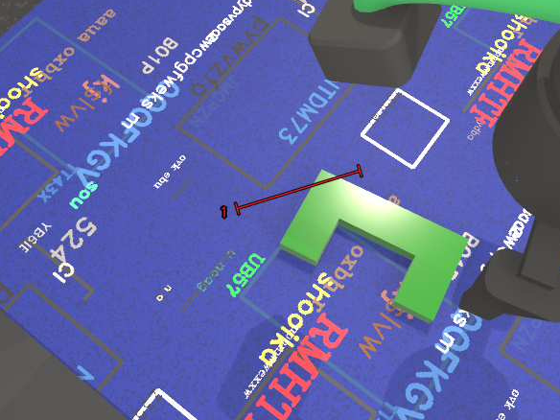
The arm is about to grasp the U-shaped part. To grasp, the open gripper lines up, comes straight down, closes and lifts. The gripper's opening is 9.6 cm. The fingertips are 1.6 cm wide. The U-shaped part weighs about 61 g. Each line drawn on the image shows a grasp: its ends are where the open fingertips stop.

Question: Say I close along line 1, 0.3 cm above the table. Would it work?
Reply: No
